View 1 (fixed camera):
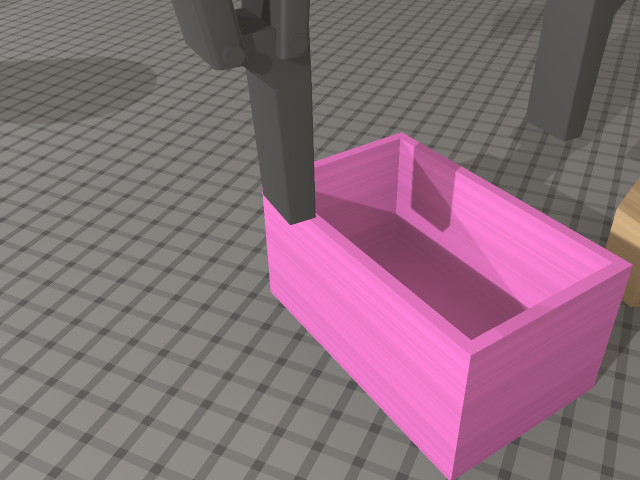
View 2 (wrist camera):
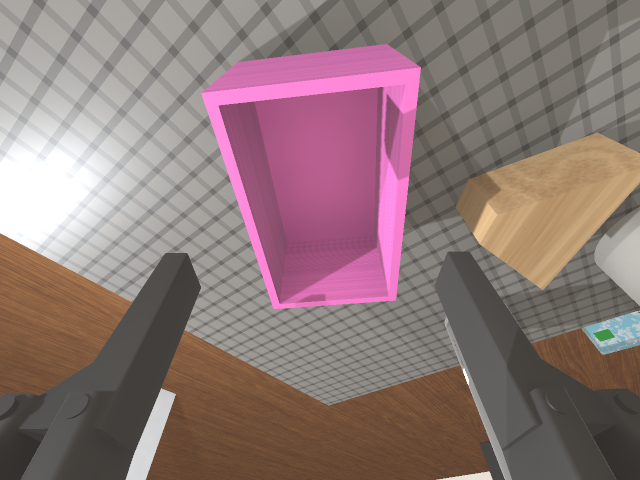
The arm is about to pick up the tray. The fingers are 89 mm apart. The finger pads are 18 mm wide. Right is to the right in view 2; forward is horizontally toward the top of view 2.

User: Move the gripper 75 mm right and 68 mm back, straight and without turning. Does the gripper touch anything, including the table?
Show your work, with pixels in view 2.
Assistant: Path of the gripper's tip: [318, 270] to [463, 361]
Height above the table: 76 mm to 76 mm
Nothing is in the way.
Answer: No.
